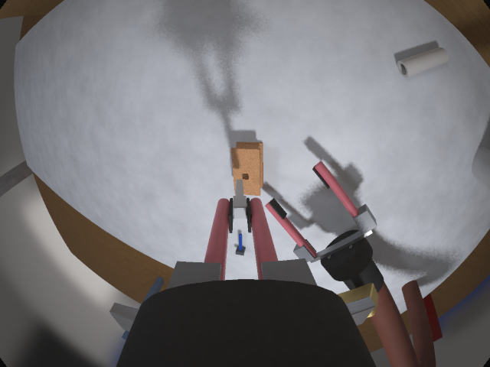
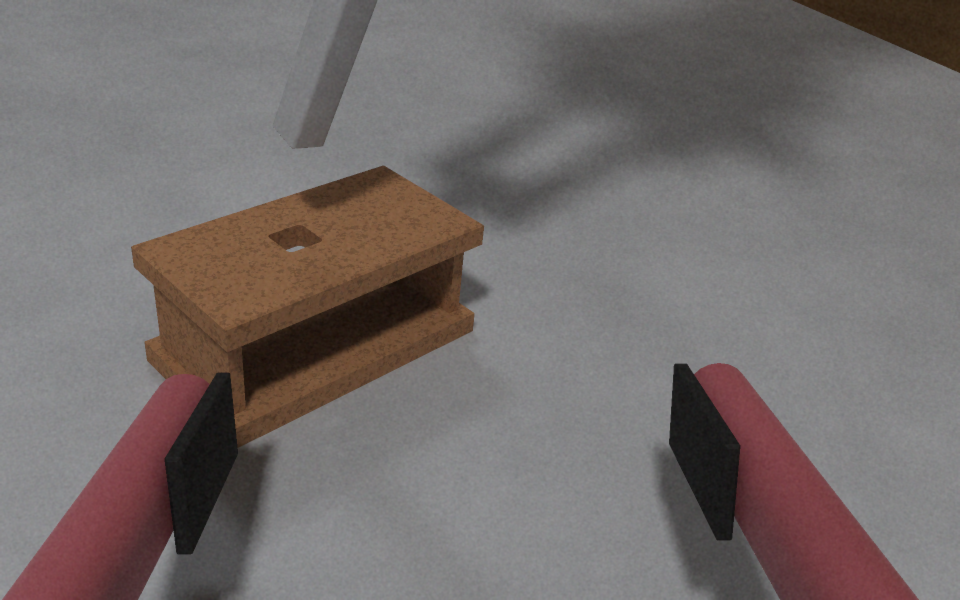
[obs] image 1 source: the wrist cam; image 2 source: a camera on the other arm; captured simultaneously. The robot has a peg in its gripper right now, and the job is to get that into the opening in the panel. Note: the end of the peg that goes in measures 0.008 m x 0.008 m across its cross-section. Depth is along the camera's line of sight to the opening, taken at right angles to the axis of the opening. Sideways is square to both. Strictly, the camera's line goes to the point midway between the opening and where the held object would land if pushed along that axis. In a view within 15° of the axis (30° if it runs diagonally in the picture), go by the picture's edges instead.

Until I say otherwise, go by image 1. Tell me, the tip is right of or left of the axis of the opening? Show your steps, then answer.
Tip at (239, 182), opening at (245, 176)
Gap along the axis ≈ 21.4 mm
Pushed straight in, it lands at (243, 174)
Its miss has a component of 2.5 px left
Scale that way ≈ 0.79 px/mm
Offset = 2.5 / 0.79 = 3.2 mm
Answer: left

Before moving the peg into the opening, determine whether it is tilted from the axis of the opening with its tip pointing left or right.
left

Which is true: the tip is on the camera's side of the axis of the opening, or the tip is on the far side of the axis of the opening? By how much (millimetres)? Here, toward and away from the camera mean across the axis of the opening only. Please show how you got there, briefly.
Image 1: tip at (239, 182), opening at (245, 176)
Image 2: tip at (297, 136), opening at (295, 238)
Let g be the gap along the axis, d the offset away from image 1's camera, and s the offset to the right in image 1
s ≈ -3.2 mm
In image 1 it looks 9.5 mm out along the axis: 0.5 g + 0.87 d + 0.01 s = 9.5
In image 2 it looks 20.0 mm out along the axis: 0.86 g - 0.06 d - 0.51 s = 20.0
Solving: g = 21.3 mm, d = -1.3 mm
Answer: camera's side, 1.3 mm

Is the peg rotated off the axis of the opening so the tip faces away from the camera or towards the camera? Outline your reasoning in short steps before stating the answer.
Tip at (239, 182)
50 mm back along its center line: (239, 199)
If it were straight, that would be at (226, 207)
The difference has a component of 11.7 px towards the camera
At about 0.83 px/mm, that's 11.7 / 0.83 = 14.1 mm
Its back end leans asin(14.1 / 50) = 16° that way, so its tip points away from the camera
Answer: away

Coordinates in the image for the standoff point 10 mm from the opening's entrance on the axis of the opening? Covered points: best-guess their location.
(243, 180)

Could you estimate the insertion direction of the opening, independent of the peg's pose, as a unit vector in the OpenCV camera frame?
[0.22, -0.48, 0.85]

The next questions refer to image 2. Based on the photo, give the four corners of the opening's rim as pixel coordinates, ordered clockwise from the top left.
(266, 235), (300, 223), (324, 240), (289, 253)

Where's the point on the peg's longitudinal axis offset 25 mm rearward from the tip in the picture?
(337, 24)

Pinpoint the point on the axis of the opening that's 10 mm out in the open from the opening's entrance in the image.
(294, 195)

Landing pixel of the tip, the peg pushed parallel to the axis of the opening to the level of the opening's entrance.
(299, 229)

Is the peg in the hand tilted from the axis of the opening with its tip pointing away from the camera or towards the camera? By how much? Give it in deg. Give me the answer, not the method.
away, 7°

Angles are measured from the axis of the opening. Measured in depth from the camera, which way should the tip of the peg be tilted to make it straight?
Toward the camera
